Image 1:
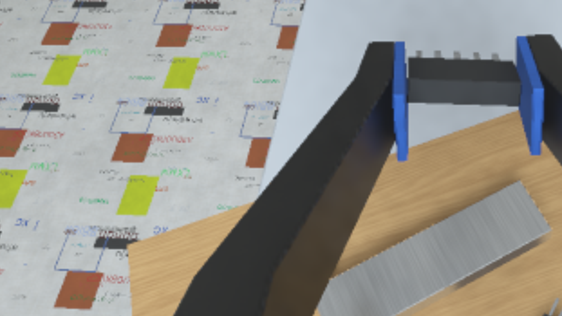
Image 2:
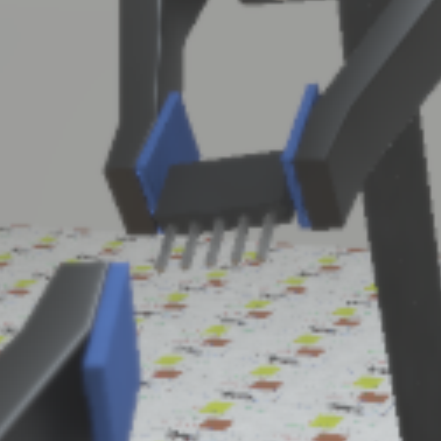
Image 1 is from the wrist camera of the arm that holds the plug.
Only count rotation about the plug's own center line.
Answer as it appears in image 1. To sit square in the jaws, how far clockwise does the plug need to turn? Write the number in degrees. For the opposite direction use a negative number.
-5
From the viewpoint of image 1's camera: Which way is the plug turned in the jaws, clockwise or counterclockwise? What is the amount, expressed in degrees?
Clockwise, 5 deg
